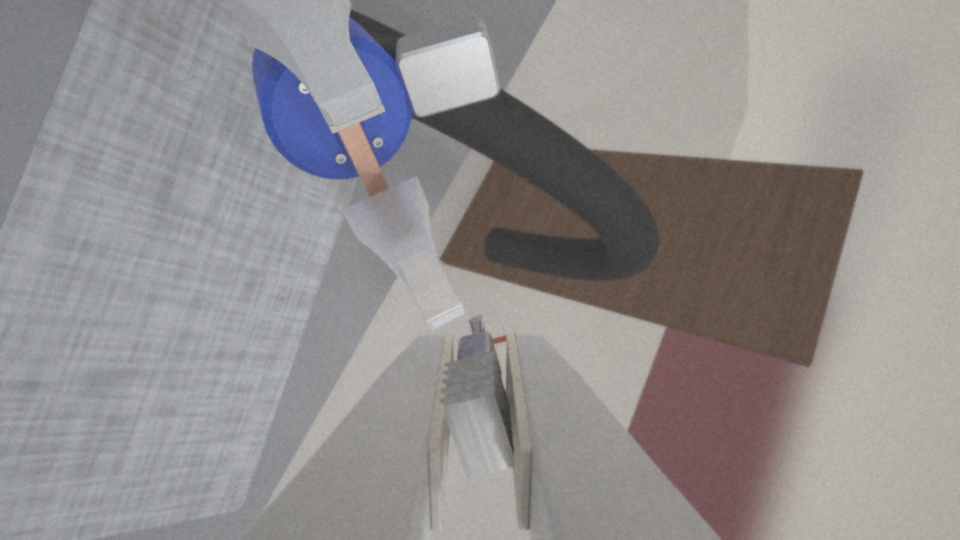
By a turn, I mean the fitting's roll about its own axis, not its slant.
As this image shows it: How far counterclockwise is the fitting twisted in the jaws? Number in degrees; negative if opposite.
16
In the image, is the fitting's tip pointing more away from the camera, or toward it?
away
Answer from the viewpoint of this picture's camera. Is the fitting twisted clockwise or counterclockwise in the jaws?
counterclockwise
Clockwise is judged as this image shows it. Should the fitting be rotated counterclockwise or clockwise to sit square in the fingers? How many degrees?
clockwise, 16°
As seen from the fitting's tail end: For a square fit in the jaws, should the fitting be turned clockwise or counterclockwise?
clockwise
